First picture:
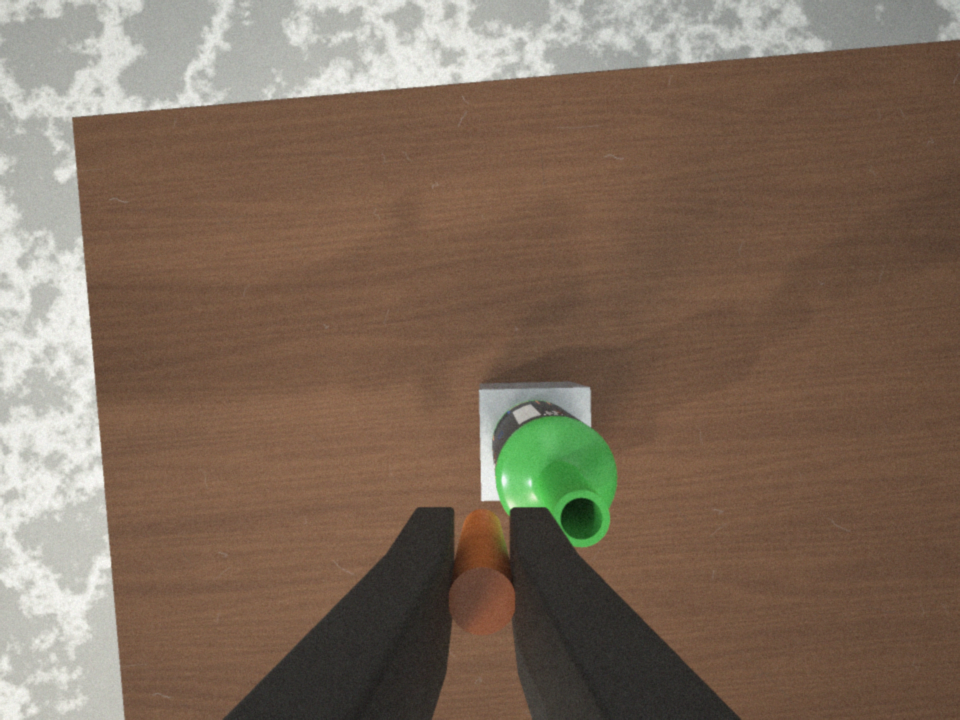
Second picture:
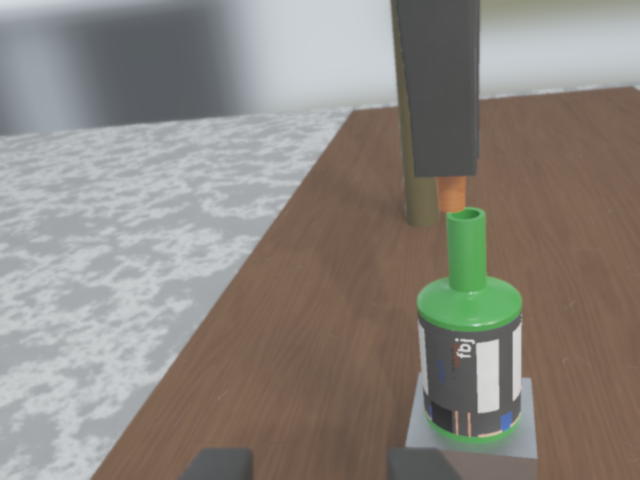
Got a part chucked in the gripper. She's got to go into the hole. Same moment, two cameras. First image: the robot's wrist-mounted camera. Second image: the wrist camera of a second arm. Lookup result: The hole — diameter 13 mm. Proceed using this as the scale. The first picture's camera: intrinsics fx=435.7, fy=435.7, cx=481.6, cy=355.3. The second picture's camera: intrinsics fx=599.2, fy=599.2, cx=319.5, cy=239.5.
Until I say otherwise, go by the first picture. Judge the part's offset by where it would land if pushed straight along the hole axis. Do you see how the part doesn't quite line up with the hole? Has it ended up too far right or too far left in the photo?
It's ended up too far left.
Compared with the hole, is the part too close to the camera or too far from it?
Too close
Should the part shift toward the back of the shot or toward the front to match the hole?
Toward the back
